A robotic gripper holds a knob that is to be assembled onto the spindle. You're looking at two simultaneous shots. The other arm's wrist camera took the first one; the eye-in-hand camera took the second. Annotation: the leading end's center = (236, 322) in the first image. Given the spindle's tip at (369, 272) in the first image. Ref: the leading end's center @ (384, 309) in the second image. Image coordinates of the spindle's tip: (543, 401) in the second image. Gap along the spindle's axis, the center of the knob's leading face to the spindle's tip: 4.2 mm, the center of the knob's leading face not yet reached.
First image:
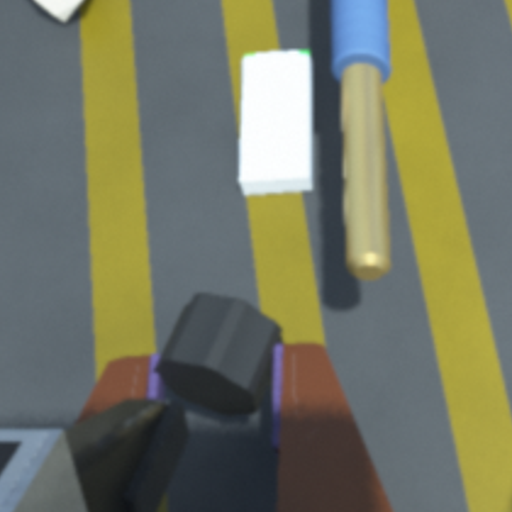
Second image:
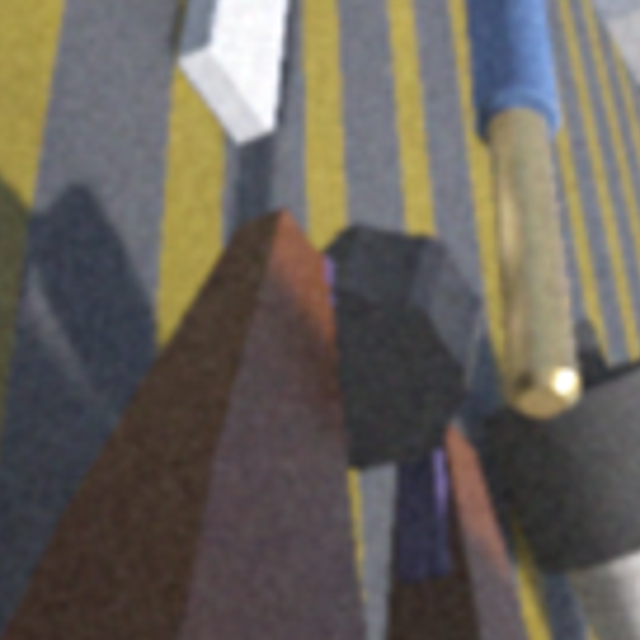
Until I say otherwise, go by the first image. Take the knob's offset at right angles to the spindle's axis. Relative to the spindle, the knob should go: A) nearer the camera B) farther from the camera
A
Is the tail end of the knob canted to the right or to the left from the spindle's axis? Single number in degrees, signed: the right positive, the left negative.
-20
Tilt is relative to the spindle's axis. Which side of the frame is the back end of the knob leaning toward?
Left
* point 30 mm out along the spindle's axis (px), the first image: (374, 424)
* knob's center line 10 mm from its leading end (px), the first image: (215, 369)
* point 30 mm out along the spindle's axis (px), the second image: (564, 639)
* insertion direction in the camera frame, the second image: [0.01, -0.62, 0.79]
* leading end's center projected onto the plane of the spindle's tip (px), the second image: (384, 279)
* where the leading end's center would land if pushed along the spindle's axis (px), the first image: (237, 302)
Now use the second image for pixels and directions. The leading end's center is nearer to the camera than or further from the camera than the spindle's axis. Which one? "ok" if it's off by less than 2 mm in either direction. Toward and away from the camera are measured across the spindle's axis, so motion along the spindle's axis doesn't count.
nearer
